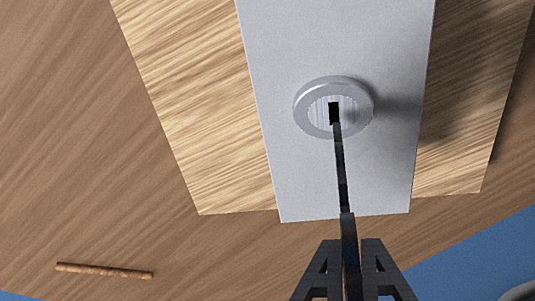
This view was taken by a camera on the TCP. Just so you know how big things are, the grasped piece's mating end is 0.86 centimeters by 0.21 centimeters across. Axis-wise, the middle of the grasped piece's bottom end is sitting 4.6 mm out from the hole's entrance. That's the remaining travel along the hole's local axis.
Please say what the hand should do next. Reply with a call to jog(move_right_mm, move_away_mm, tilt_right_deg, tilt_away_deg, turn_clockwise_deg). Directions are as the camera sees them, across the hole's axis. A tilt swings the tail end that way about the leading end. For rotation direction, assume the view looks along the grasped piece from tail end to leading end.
jog(-0.4, 0.0, 0, 0, 0)

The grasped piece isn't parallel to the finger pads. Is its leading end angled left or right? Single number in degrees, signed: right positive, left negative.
-3.9
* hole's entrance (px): [334, 113]
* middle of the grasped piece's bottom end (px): [336, 125]
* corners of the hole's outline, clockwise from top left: [328, 102], [338, 101], [339, 124], [329, 125]
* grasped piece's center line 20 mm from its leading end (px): [342, 184]
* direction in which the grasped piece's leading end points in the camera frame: [-0.10, -0.79, 0.61]
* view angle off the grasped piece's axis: 47.9°
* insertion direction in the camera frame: [-0.10, -0.78, 0.62]
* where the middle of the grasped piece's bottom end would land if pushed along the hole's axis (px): [335, 113]
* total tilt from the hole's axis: 0.4°
